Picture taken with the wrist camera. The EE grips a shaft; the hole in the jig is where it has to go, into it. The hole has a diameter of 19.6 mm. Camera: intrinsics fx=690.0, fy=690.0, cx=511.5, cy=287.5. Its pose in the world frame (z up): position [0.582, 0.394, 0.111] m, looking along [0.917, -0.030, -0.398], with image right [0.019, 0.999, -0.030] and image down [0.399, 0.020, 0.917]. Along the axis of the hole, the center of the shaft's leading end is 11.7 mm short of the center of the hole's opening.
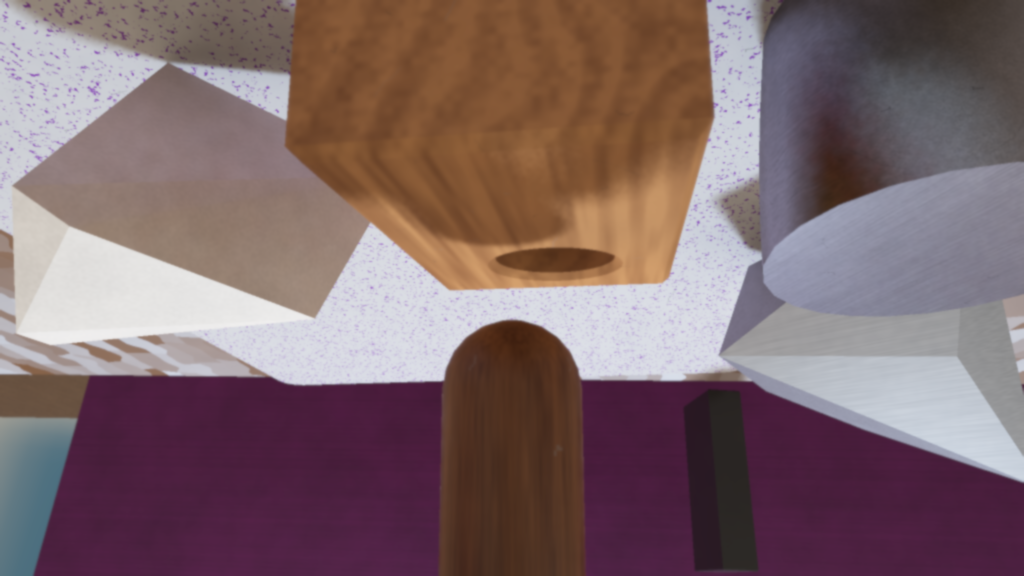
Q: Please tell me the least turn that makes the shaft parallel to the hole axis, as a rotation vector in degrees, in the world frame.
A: [0, 0, 0]
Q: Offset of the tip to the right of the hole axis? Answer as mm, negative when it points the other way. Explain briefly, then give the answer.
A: Tip at (512, 321), hole at (554, 265)
Gap along the axis ≈ 11.7 mm
Pushed straight in, it lands at (512, 242)
Its miss has a component of 42.6 px left
Scale that way ≈ 6.48 px/mm
Offset = 42.6 / 6.48 = 6.6 mm
=> -6.6
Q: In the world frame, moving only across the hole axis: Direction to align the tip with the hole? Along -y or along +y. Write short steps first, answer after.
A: Move right ≈ 6.6 mm, along [-0.01, 1.00, -0.02]
Move to the far side ≈ 14.1 mm, along [0.98, 0.01, -0.19]
y: 6.6 × 1.0 + 14.1 × 0.01 = 6.7 mm
=> +y
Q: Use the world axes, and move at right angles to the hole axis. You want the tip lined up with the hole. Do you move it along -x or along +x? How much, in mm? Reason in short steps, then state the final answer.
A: Move right ≈ 6.6 mm, along [-0.01, 1.00, -0.02]
Move to the far side ≈ 14.1 mm, along [0.98, 0.01, -0.19]
x: 6.6 × -0.01 + 14.1 × 0.98 = 13.8 mm
=> 13.8 mm +x
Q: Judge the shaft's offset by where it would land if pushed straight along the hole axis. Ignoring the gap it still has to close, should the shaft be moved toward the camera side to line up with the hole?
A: No
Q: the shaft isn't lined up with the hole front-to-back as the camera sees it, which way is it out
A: forward, toward the camera
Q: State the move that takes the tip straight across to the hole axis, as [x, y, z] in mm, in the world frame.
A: [13.7, 6.7, -2.9]
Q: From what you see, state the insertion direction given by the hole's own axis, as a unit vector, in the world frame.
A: [-0.19, -0.03, -0.98]
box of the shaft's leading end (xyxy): [498, 319, 525, 324]
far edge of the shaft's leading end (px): (512, 324)
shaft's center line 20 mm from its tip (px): (512, 468)
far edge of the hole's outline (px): (553, 279)
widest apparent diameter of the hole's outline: 119 px
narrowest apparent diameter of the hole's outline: 30 px
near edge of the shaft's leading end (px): (511, 319)
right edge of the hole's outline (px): (614, 265)
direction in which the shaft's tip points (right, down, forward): [0.00, -0.98, 0.22]
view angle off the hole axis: 76 deg
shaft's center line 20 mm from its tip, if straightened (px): (512, 468)
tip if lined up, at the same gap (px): (555, 336)
